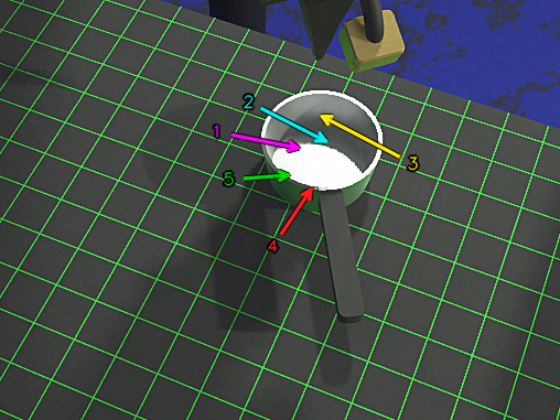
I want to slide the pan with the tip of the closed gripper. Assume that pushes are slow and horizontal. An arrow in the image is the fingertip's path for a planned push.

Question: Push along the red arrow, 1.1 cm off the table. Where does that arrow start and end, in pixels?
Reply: From [281, 233] to [310, 189]

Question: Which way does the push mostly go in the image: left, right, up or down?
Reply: up

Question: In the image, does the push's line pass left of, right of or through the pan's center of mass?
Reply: Through it

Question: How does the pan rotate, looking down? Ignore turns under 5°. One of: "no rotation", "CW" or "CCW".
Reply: no rotation
